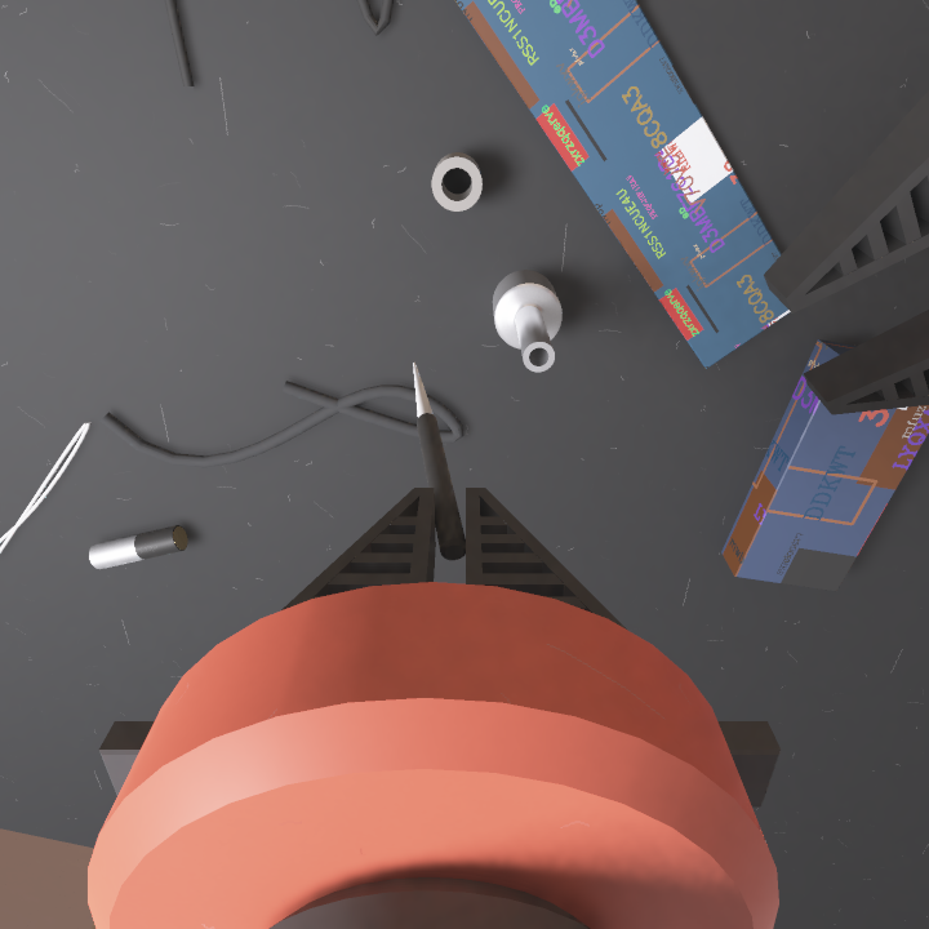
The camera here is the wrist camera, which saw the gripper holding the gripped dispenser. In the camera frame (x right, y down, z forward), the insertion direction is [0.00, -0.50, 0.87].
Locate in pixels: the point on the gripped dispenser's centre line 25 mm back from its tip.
(420, 393)
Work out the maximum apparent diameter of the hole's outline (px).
20
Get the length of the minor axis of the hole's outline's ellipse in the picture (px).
18
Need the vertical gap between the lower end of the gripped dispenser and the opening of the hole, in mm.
7.7
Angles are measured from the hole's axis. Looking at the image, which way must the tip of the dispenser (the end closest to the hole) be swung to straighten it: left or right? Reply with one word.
right
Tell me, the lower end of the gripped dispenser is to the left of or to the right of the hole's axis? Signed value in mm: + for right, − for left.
-44.8
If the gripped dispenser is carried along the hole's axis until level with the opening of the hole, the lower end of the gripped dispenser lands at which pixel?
(415, 355)
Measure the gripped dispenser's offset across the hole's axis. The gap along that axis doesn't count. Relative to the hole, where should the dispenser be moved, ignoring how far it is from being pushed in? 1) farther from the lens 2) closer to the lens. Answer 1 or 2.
1
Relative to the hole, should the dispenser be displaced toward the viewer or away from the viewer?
Away from the viewer
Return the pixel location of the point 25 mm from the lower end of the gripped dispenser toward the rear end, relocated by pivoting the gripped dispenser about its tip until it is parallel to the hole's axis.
(409, 391)
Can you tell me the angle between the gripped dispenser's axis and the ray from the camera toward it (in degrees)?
22.9
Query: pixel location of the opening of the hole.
(538, 357)
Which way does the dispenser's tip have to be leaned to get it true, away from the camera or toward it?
Away
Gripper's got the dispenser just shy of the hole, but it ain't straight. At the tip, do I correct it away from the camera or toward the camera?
Away
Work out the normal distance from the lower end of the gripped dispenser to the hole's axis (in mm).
44.9
